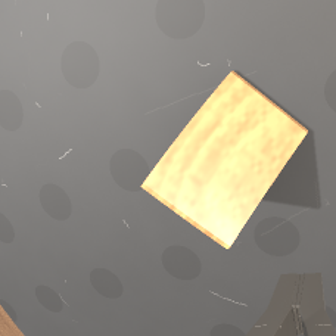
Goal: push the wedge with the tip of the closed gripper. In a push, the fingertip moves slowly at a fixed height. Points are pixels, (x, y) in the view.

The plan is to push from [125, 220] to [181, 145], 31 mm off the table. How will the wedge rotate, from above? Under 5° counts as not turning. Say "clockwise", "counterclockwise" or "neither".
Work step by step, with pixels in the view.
In the view, it goes mostly up.
The center of mass is at [224, 160]. Projected to the push's height, it's at [212, 178].
The push's line passes left of the center of mass.
Pushing up, left of the center of mass, turns it clockwise.
Answer: clockwise
